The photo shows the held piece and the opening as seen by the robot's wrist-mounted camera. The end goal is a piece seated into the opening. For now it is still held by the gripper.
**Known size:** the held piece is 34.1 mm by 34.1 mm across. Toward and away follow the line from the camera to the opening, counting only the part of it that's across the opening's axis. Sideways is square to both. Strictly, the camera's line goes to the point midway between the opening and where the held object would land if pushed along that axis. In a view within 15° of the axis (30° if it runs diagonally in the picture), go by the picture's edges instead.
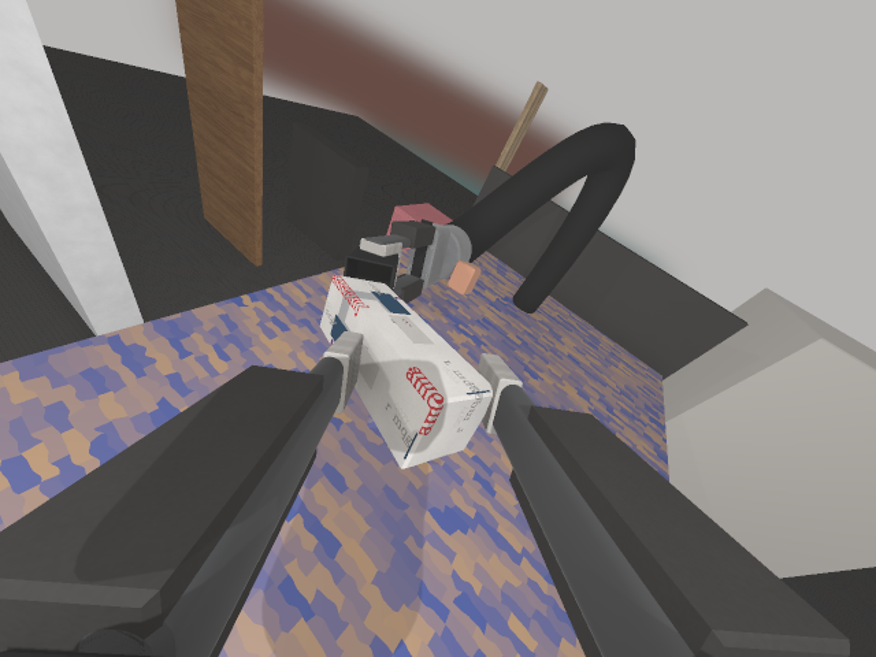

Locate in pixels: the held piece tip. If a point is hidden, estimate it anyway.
[352, 303]
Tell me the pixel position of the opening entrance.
[367, 284]
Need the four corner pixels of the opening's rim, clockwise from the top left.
[347, 258], [392, 268], [385, 308], [343, 299]
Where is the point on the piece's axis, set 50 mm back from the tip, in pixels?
[387, 347]
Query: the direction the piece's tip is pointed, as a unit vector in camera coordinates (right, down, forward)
[-0.54, -0.54, 0.65]
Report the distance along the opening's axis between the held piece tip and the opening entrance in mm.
Can't tell exactly at this size: about 48 to 73 mm. A closer look would settle it.
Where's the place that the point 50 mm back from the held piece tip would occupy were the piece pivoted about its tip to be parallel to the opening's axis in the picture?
[329, 341]
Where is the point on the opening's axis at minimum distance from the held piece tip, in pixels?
[352, 308]
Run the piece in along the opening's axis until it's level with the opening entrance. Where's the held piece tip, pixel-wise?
[367, 280]
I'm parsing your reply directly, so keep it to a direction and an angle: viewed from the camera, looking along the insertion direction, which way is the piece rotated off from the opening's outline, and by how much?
clockwise 10°
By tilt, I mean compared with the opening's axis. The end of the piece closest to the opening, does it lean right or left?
It leans left.
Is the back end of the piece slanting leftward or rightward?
It slants rightward.
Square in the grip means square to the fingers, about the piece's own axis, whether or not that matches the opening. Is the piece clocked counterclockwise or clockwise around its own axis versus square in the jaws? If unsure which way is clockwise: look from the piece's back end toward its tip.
clockwise
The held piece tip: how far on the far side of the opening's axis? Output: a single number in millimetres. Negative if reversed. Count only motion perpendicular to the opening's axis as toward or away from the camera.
-3.0
